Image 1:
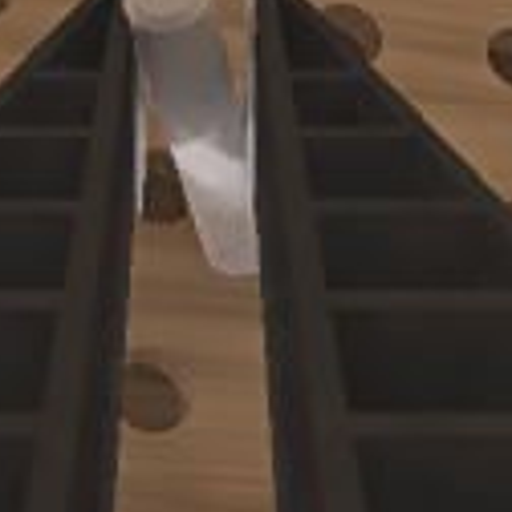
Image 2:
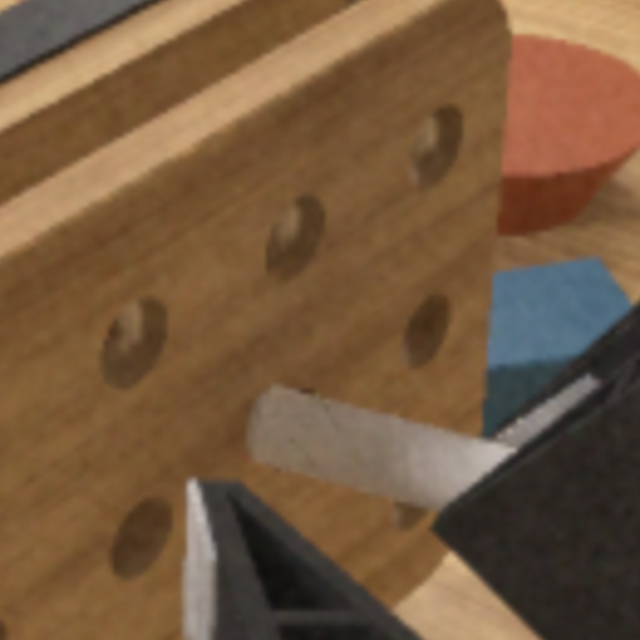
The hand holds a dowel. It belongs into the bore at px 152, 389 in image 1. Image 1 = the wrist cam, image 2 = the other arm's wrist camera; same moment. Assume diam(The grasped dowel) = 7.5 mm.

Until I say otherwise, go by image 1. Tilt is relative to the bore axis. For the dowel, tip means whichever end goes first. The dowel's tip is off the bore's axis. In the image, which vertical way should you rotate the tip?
Up
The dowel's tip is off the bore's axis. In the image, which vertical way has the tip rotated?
Down
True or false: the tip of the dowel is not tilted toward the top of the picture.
True
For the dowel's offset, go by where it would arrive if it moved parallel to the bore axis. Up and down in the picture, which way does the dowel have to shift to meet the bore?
Down
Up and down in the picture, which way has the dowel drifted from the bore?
Up
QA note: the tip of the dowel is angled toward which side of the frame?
Right
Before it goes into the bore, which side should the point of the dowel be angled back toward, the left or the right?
It should be angled back toward the left.
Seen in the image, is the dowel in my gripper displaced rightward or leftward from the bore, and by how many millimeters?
Rightward, 9 mm
